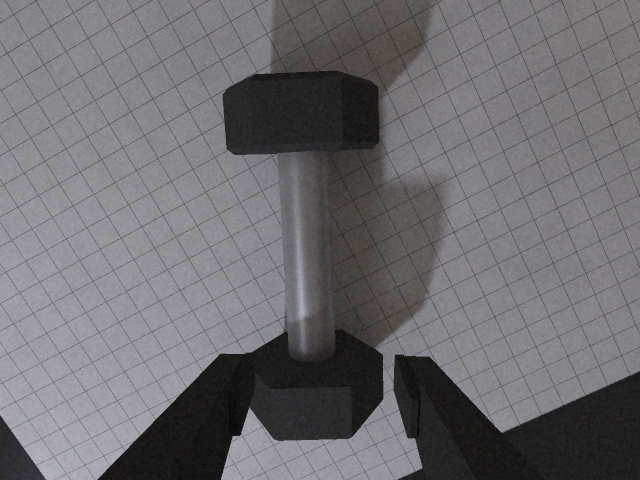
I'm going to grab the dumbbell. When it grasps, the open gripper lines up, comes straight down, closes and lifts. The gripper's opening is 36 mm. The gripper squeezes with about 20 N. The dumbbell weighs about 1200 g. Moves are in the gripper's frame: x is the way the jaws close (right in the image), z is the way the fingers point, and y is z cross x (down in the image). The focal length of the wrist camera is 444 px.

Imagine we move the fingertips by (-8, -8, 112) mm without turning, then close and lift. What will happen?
It's held firmly, and lifts cleanly.
